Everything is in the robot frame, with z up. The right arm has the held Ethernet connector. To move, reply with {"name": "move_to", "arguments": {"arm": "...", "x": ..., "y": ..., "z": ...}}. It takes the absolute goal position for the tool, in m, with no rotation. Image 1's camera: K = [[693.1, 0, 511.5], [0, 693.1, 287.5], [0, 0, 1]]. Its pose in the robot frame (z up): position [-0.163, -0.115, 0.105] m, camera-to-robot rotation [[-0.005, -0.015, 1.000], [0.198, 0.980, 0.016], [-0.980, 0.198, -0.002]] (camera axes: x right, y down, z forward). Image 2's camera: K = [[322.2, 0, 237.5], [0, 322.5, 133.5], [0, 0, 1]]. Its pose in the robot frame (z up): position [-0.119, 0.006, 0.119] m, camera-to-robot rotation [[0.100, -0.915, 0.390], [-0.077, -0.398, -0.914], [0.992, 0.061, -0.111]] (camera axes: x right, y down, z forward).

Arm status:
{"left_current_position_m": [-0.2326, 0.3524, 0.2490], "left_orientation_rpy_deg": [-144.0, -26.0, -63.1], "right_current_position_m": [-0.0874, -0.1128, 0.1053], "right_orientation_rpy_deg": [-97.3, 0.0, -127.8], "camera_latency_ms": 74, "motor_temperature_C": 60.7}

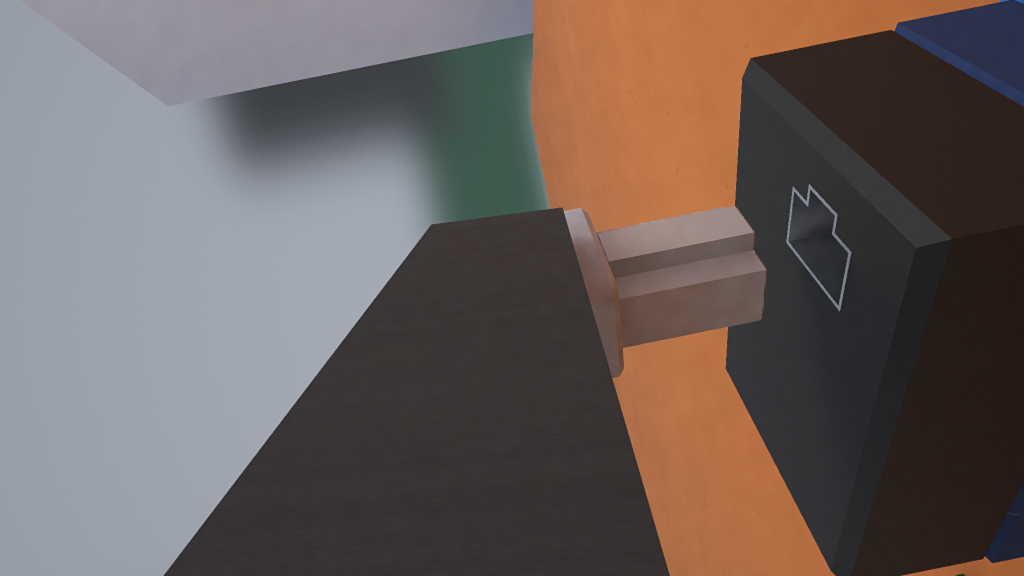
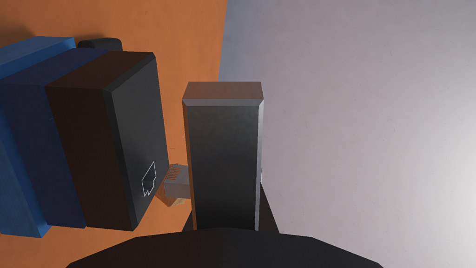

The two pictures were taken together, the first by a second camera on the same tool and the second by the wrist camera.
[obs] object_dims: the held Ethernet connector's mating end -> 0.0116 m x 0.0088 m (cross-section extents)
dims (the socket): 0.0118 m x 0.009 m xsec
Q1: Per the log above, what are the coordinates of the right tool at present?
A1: [-0.0874, -0.1128, 0.1053]
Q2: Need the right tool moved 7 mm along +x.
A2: {"name": "move_to", "arguments": {"arm": "right", "x": -0.0804, "y": -0.1128, "z": 0.1053}}
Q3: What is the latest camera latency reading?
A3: 74 ms
